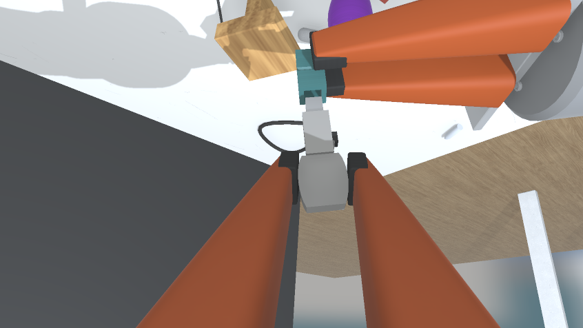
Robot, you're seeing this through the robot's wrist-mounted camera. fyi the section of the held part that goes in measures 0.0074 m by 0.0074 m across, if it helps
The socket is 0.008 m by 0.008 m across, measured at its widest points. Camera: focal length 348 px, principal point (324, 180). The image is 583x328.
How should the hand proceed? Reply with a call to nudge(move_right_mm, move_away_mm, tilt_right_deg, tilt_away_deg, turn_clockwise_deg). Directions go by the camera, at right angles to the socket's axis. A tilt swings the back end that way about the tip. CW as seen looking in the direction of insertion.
nudge(0.0, -0.1, 0, -1, 0)

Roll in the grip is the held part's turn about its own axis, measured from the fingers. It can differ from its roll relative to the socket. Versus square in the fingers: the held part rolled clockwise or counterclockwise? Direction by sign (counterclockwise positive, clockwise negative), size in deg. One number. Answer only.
-1
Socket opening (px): (312, 95)
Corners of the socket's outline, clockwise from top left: (303, 90), (321, 89), (321, 100), (304, 101)
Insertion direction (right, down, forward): [-0.10, -0.91, 0.39]
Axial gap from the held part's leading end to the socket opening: 3.3 mm
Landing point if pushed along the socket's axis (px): (312, 95)
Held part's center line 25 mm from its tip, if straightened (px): (318, 149)
